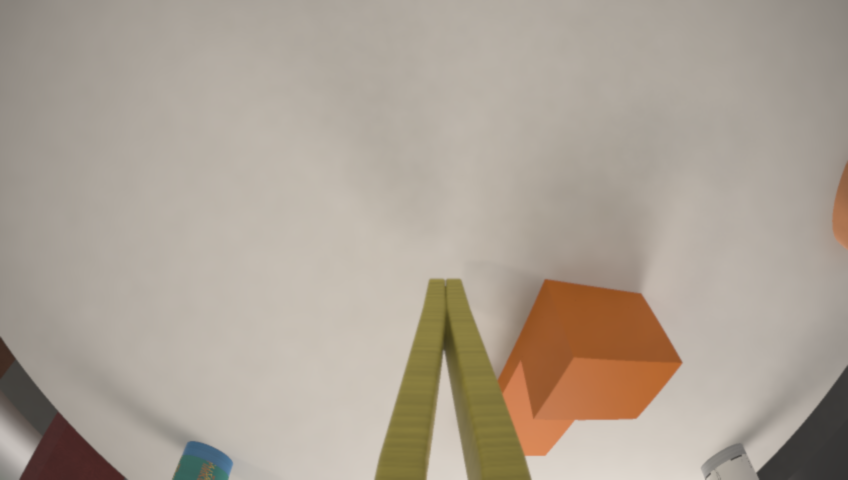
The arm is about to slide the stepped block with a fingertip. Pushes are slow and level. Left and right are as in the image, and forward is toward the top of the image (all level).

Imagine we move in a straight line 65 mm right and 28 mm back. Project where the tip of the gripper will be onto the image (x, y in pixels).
(584, 347)

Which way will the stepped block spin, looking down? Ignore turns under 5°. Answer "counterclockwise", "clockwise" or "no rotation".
clockwise
